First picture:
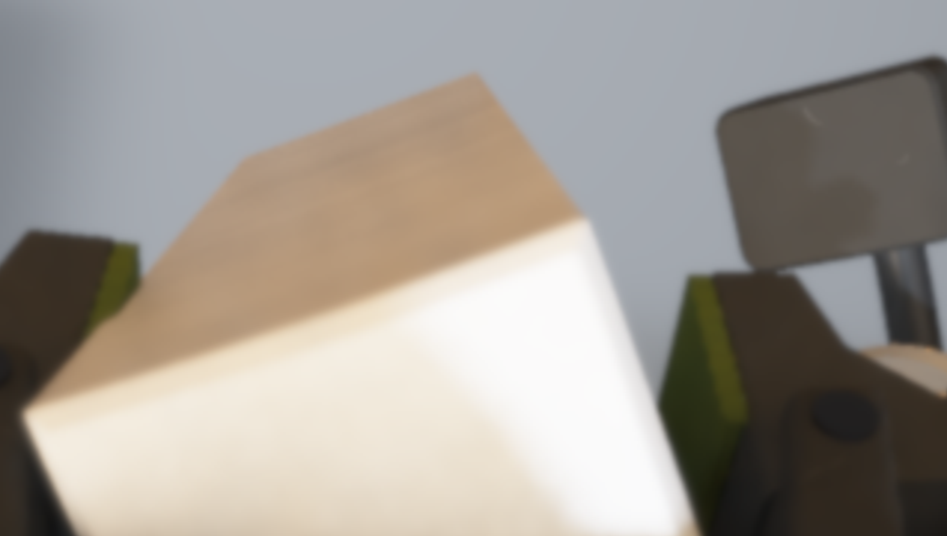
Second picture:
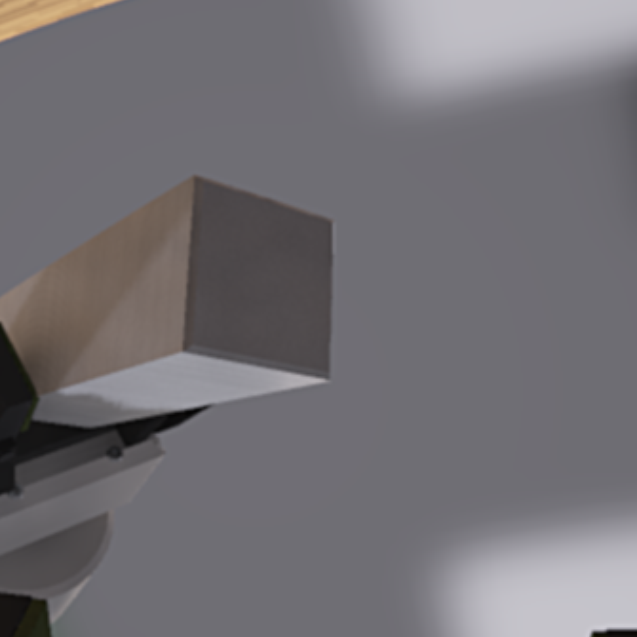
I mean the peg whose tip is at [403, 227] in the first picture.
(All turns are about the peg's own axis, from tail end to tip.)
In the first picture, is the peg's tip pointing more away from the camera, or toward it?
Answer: away
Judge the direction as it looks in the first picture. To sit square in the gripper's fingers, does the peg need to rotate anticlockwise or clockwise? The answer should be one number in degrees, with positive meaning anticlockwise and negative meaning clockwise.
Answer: -24
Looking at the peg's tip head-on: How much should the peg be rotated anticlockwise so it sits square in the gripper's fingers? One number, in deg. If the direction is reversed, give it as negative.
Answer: 24
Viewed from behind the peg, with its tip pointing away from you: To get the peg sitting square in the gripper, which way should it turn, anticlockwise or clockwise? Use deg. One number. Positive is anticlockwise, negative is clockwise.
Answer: -24
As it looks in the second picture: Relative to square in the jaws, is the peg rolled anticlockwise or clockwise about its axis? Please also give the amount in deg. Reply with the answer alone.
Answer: clockwise, 24 degrees
